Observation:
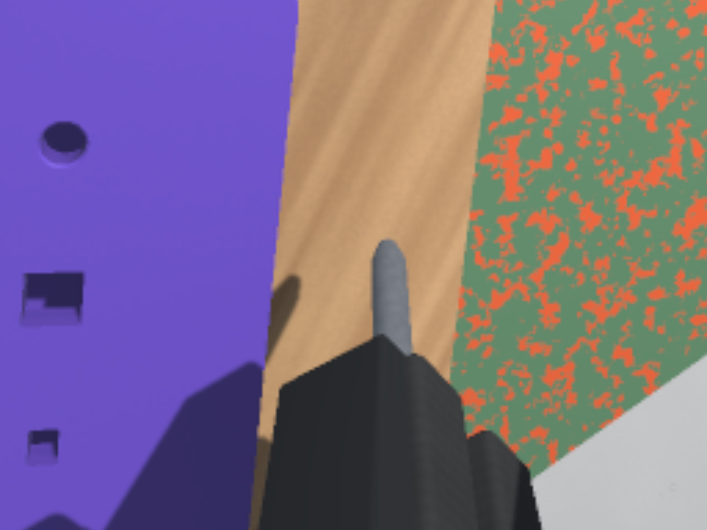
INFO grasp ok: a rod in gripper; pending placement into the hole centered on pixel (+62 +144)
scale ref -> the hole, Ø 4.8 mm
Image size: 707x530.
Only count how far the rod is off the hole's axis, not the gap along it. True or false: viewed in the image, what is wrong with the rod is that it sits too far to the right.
True
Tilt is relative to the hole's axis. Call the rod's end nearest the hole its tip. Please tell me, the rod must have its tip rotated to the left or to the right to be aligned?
To the left.
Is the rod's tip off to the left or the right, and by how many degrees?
The right, 12°
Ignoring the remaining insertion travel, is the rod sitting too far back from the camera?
Yes.
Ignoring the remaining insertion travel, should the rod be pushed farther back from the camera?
No.
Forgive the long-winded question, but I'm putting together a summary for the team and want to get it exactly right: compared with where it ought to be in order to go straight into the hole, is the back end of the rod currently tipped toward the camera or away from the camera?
Away
